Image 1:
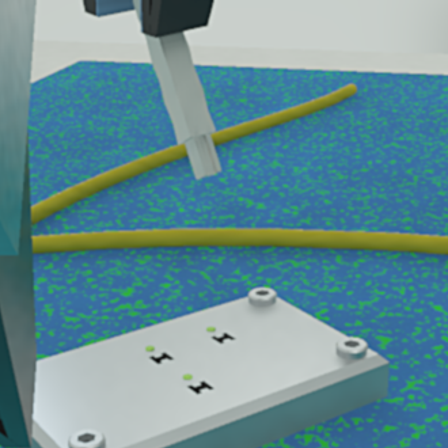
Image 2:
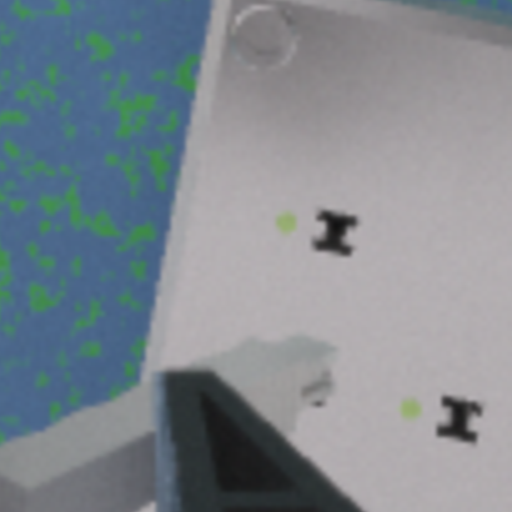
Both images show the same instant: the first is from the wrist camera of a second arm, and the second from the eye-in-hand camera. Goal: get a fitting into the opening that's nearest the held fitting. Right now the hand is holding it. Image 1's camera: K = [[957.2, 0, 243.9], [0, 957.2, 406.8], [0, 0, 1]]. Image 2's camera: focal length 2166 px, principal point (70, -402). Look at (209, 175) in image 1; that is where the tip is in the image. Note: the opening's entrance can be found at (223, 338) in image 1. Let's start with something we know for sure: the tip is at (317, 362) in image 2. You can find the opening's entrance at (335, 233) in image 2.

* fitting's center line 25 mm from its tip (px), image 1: (168, 47)
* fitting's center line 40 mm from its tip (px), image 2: (33, 497)
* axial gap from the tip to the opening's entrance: 34.9 mm
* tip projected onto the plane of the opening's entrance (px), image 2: (319, 239)
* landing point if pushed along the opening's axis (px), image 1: (216, 337)
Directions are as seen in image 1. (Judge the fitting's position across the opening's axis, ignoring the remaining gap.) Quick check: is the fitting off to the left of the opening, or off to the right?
It's off to the left.
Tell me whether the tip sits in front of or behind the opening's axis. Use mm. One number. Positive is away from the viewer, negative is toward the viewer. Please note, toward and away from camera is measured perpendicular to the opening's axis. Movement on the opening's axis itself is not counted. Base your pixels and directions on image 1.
0.7
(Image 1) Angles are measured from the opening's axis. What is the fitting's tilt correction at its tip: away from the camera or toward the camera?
The tip needs 23.4° away from the camera.
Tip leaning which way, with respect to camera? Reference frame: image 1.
Toward the camera.
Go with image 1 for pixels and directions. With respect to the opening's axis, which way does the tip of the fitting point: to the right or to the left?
right
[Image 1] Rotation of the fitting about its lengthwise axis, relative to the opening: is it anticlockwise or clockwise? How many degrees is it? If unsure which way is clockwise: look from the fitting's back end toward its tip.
Can't tell exactly from this view: somewhere between 11.0° clockwise and 20.0° anticlockwise. A closer look or another angle would help.
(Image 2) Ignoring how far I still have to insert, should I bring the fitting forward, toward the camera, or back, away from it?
I should bring it forward.
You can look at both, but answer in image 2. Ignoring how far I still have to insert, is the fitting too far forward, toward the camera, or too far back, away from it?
It's too far back.
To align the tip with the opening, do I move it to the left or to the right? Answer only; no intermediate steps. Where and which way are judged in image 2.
right
